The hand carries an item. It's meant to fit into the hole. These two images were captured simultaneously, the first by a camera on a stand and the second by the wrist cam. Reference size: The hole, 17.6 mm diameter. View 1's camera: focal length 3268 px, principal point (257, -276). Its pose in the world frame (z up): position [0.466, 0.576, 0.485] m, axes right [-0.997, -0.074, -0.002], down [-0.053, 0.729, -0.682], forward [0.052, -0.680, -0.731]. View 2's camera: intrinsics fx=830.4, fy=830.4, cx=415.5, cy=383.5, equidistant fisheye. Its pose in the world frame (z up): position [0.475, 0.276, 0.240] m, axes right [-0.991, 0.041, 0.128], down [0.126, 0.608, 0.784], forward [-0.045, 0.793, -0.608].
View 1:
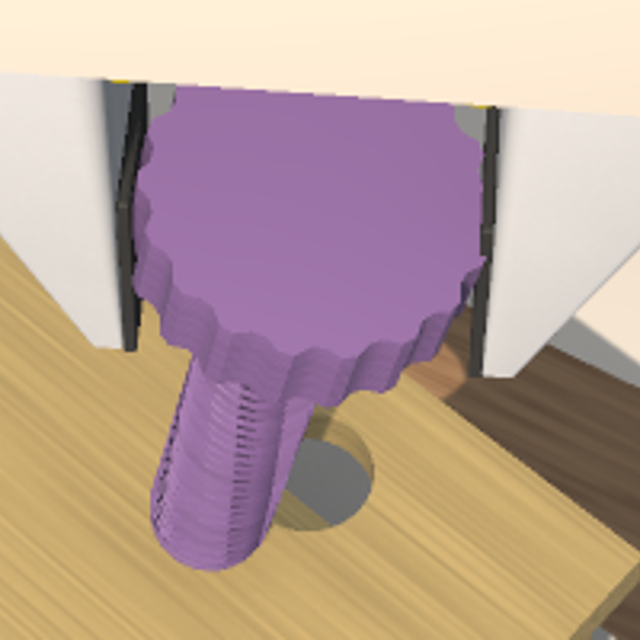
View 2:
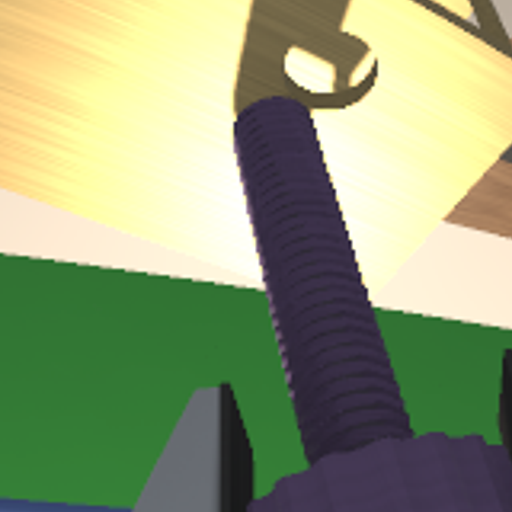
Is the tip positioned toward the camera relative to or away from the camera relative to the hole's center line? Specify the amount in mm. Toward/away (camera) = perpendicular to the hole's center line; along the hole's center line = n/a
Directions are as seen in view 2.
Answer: away, 10 mm
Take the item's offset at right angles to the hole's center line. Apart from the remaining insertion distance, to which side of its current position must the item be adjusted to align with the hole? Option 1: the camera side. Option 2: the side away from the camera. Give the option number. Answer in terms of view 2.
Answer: 1
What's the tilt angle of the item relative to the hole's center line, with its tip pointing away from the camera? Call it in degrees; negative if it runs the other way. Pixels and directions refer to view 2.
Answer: -6
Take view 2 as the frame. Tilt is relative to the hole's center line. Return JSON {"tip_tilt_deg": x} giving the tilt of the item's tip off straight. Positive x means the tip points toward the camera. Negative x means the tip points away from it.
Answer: {"tip_tilt_deg": 6}
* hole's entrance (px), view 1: (307, 471)
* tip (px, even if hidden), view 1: (208, 514)
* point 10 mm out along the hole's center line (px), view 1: (308, 431)
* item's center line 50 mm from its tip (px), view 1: (262, 352)
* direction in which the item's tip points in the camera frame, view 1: [-0.14, 0.57, 0.81]
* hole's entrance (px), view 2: (330, 71)
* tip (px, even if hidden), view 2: (271, 127)
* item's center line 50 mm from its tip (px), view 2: (328, 337)
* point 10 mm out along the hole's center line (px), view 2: (333, 99)
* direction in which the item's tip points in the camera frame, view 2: [-0.28, -0.82, 0.49]
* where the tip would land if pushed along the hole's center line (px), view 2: (271, 119)
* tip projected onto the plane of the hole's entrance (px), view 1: (208, 525)
